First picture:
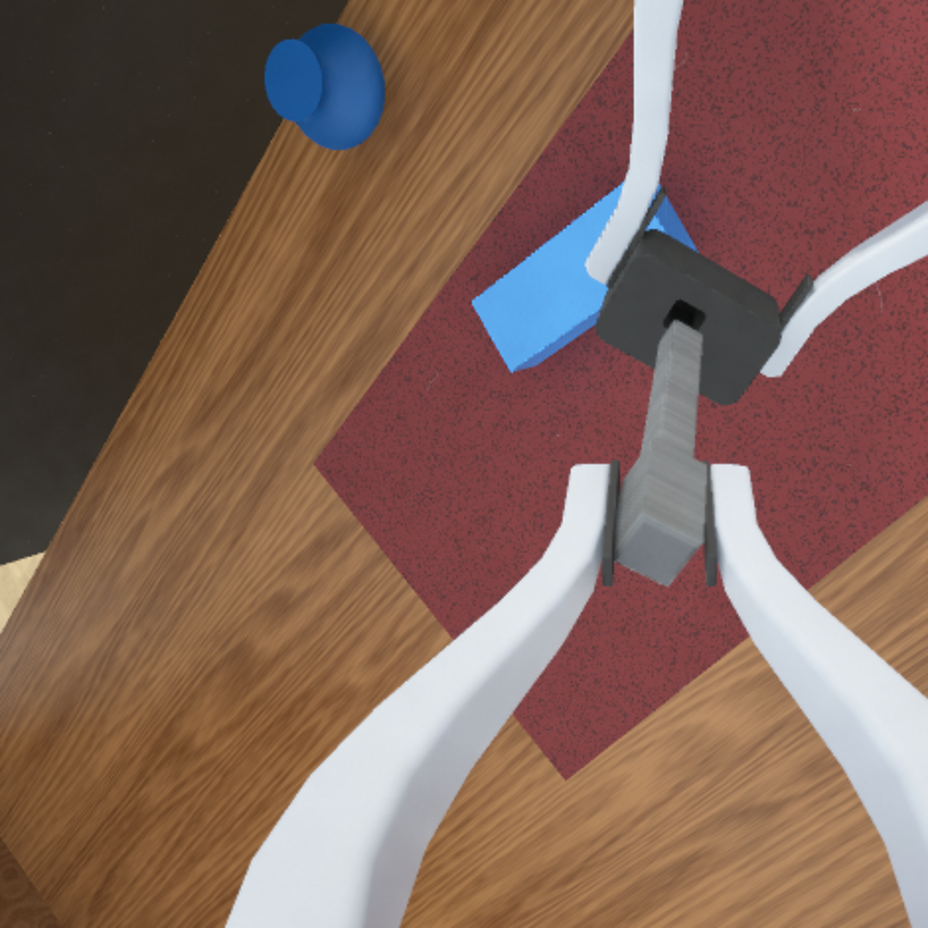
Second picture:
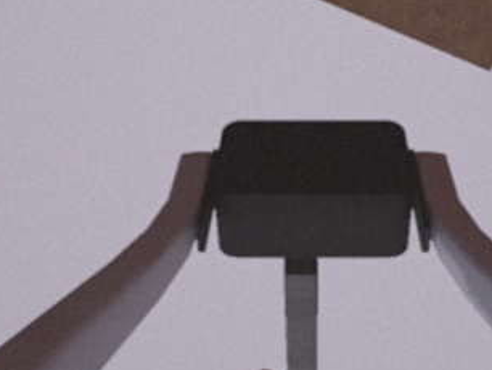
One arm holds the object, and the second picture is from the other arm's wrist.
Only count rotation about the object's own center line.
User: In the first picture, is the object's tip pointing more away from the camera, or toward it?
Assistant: Away

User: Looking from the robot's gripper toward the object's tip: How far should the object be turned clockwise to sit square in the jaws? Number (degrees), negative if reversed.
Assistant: -30

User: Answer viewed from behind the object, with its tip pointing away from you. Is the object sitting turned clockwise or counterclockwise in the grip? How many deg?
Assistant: 30 degrees clockwise

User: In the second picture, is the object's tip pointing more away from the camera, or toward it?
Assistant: Toward
